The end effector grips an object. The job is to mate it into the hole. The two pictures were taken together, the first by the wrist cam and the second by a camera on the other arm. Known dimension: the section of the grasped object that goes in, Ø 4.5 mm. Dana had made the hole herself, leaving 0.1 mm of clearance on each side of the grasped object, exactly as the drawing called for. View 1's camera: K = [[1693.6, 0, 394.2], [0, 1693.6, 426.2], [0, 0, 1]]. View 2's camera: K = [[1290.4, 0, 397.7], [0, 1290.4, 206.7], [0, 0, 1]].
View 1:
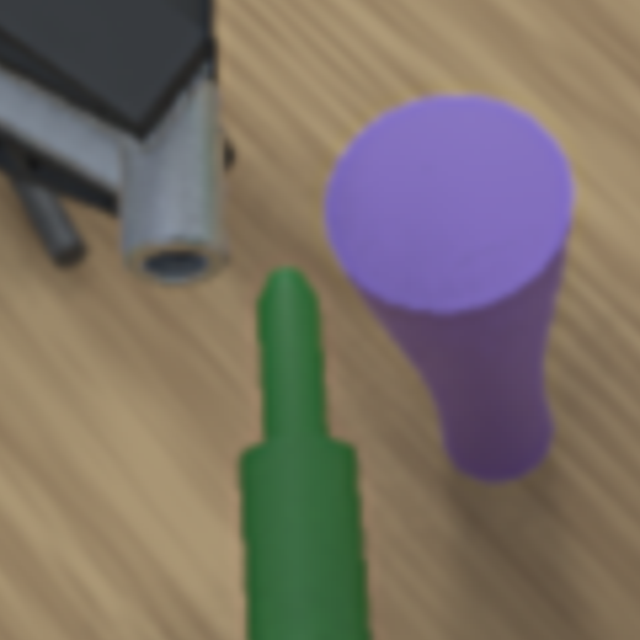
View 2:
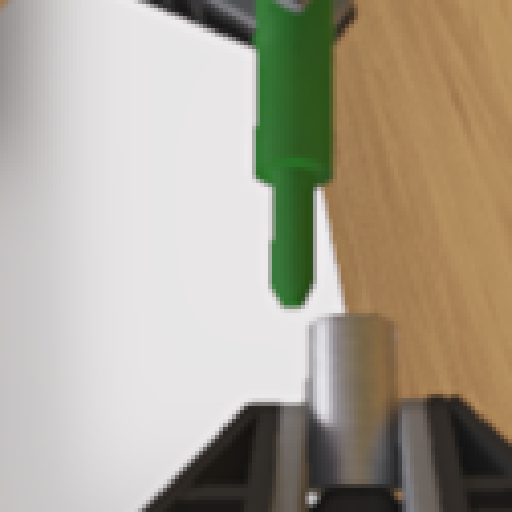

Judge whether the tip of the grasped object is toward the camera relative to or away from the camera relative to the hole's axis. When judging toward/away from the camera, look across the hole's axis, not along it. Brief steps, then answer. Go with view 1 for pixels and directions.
View 1: leading end at (286, 274), hole at (176, 266)
View 2: leading end at (292, 306), hole at (351, 323)
Let g be the gap along the axis, d the offset away from view 1's camera, and s the offset to the right in view 1
s ≈ 7.8 mm
In view 1 it looks 0.8 mm out along the axis: 0.89 g + 0.45 d - 0.02 s = 0.8
In view 2 it looks -5.5 mm across the axis (right is positive): 1.0 d + 0.09 s = -5.5
Solving: g = 4.2 mm, d = -6.2 mm
=> toward
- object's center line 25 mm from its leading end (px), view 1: (308, 624)
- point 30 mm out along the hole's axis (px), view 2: (344, 22)
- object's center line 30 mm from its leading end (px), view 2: (294, 27)
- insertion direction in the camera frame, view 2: [0.04, 0.93, -0.37]
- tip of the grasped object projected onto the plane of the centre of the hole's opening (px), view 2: (292, 351)
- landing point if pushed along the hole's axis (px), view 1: (282, 220)

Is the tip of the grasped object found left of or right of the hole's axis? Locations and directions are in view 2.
left

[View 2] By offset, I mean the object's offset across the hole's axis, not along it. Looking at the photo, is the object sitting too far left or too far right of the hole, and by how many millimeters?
Too far left, 5.3 mm
